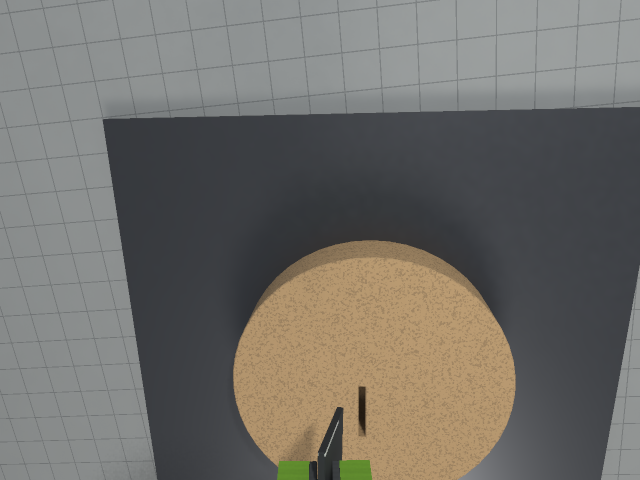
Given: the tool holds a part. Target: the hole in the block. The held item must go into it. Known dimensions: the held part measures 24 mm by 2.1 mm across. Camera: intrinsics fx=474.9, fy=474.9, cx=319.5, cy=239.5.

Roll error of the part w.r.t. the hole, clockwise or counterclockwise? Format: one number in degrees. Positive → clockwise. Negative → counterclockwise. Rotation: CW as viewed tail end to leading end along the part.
1
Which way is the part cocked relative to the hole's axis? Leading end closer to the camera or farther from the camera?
Farther
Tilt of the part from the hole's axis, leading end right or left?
Right
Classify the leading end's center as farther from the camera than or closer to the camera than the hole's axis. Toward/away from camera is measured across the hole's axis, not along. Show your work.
Leading end at [339, 442], hole at [362, 412]
Gap along the axis ≈ 39.9 mm
Pushed straight in, it lands at [343, 375]
Its miss has a component of 36.2 px closer to the camera
Scale that way ≈ 2.05 px/mm
Offset = 36.2 / 2.05 = 17.7 mm
=> Closer
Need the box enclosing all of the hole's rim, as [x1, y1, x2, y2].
[358, 386, 365, 436]
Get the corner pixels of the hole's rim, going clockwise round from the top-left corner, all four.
[358, 386], [365, 387], [365, 436], [358, 436]
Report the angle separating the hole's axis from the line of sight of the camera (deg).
37°
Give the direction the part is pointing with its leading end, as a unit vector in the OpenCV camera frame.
[0.20, -0.04, 0.98]
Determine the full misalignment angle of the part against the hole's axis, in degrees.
16°
